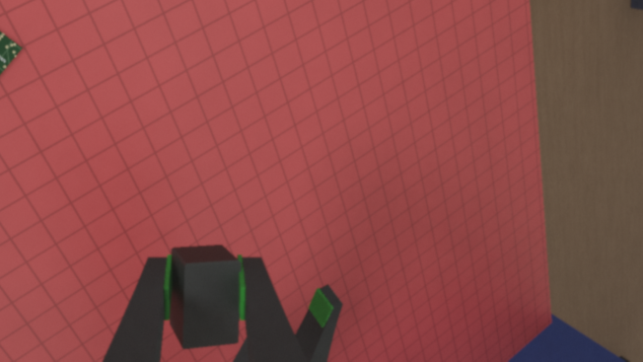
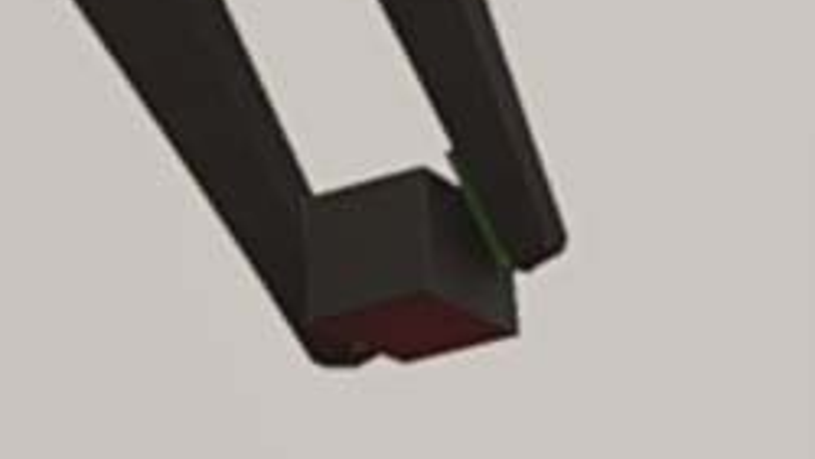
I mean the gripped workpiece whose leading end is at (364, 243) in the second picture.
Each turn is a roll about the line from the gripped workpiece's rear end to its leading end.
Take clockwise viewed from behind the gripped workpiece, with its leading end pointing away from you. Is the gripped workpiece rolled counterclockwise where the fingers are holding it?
yes
